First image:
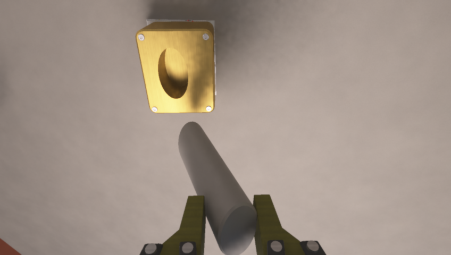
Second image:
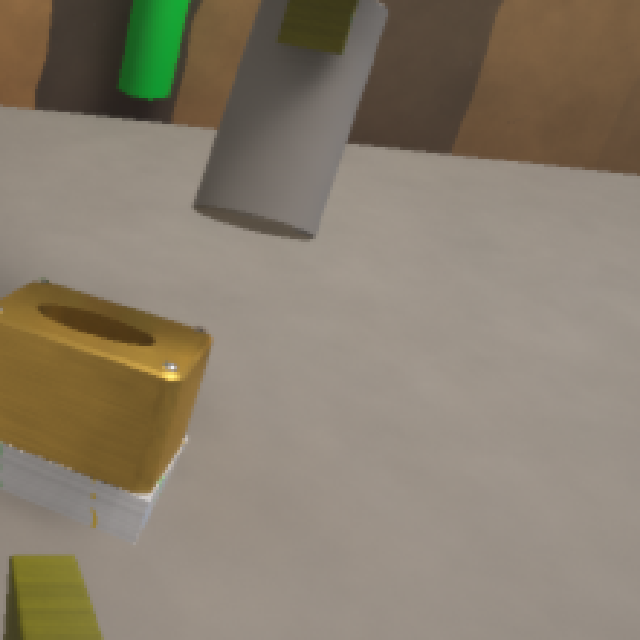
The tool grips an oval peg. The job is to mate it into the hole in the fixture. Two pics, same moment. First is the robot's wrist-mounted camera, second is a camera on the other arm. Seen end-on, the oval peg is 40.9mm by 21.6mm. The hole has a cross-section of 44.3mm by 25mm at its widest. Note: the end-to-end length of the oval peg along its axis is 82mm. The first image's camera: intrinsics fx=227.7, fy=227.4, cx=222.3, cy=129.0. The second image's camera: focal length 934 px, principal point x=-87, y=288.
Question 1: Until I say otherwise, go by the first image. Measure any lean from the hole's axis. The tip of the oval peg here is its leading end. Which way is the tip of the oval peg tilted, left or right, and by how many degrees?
Left, 20 degrees
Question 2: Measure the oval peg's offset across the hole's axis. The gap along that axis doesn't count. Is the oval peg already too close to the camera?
No
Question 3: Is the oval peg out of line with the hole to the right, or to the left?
right
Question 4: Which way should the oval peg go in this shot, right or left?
It should go left.
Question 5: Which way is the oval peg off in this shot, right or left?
It's off to the right.
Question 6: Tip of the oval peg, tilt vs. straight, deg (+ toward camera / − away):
-9°
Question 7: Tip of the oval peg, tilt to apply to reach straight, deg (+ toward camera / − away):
9°
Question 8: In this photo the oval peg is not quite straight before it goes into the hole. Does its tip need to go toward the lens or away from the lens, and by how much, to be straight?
Toward the lens, 9°
